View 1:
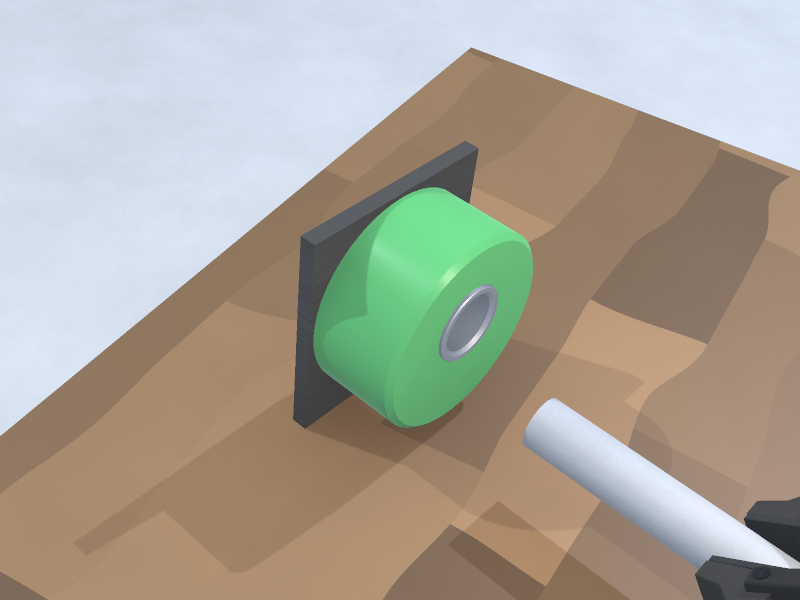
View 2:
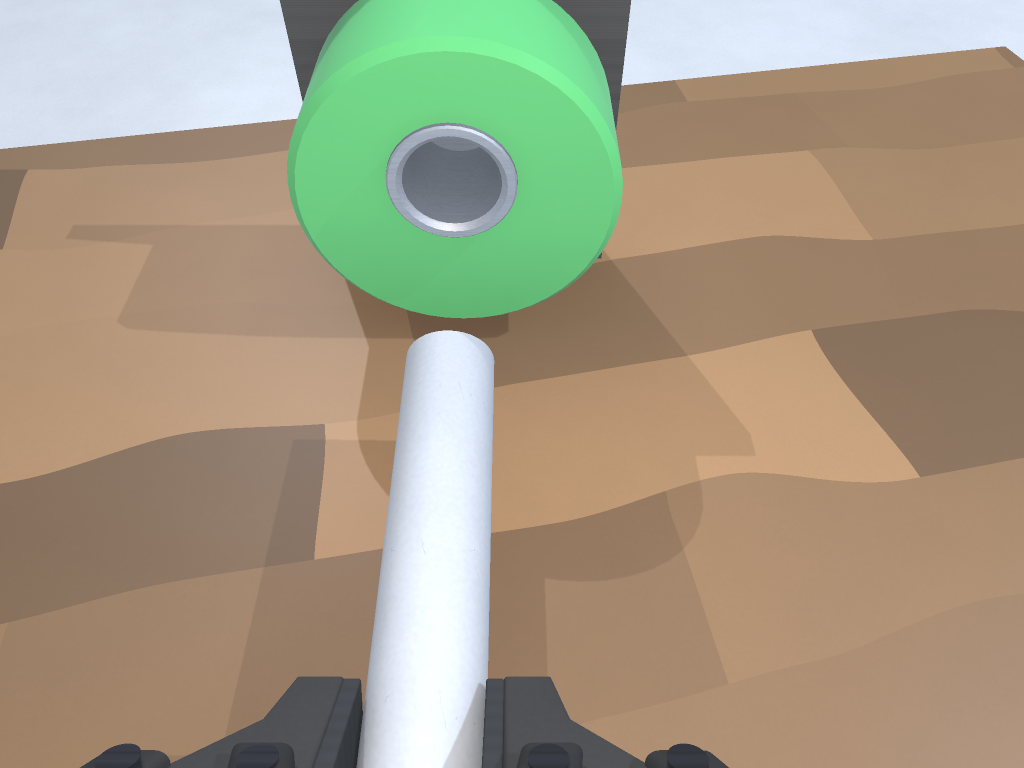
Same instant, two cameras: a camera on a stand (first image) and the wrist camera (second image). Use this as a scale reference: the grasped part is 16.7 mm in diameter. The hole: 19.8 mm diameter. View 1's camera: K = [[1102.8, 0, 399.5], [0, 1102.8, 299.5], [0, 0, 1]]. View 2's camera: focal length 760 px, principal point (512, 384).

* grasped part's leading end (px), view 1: (539, 422)
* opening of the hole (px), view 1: (471, 324)
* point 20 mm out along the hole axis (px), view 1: (524, 360)
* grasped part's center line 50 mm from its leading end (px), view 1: (685, 522)
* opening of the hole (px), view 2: (451, 186)
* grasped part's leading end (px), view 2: (450, 361)
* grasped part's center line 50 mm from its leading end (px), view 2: (432, 611)
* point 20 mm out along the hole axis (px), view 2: (446, 252)
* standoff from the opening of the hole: 30 mm
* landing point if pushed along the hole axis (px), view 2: (457, 259)
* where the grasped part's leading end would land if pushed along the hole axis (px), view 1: (463, 368)

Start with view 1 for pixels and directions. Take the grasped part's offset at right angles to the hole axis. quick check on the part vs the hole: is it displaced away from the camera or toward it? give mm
away from the camera, 14 mm

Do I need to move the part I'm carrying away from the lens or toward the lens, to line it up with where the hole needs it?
I need to move it toward the lens.

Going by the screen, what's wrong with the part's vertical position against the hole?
It's low

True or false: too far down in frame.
True
